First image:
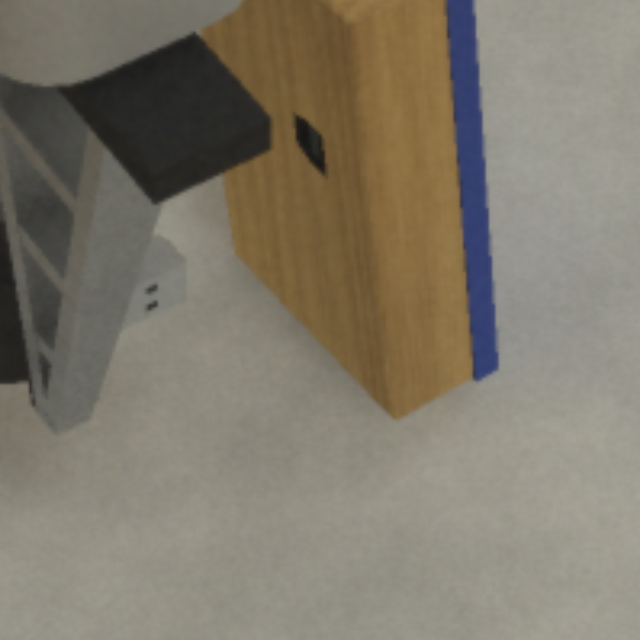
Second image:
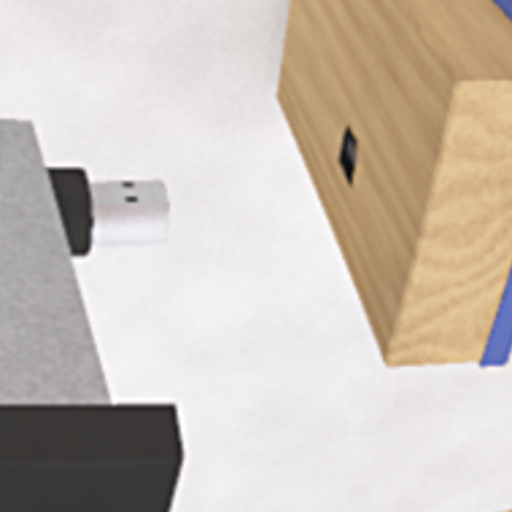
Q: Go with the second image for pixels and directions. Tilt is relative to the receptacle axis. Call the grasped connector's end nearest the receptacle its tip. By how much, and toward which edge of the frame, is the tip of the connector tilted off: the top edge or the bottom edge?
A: 3° toward the top edge

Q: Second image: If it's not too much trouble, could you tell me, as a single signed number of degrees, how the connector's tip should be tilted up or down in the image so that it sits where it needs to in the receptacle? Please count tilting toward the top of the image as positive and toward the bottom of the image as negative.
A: -3°

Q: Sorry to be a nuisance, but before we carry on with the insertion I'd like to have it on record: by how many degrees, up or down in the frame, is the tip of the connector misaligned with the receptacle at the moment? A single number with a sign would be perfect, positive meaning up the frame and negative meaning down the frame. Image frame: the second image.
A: +3°

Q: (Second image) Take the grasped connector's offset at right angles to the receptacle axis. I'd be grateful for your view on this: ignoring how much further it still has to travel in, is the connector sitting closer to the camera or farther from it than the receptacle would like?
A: farther

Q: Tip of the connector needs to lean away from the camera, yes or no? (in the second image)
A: No

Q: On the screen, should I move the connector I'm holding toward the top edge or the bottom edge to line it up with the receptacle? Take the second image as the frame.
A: top

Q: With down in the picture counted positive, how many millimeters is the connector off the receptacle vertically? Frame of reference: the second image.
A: 8.6 mm

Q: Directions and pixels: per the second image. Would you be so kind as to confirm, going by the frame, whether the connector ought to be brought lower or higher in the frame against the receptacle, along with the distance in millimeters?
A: Higher, 8.6 mm
